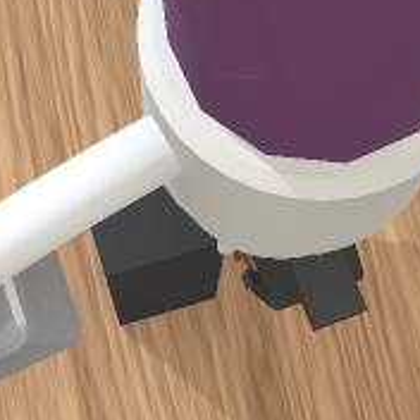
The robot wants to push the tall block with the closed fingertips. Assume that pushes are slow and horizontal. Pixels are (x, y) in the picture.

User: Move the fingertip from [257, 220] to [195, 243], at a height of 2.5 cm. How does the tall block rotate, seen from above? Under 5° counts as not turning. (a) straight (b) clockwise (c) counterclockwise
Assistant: a
